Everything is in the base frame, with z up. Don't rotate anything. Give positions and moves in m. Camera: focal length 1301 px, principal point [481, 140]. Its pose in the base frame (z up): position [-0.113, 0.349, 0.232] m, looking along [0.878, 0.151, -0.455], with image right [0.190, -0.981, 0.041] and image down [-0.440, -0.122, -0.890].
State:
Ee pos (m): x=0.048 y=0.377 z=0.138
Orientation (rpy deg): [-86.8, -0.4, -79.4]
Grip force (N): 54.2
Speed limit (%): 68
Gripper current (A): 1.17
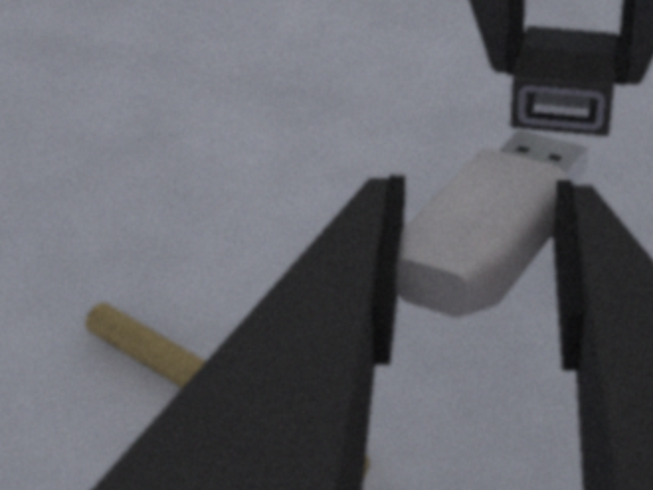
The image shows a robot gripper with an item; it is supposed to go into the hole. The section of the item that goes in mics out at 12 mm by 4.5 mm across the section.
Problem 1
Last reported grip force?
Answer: 54.2 N
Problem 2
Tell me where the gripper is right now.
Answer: x=0.048 y=0.377 z=0.138
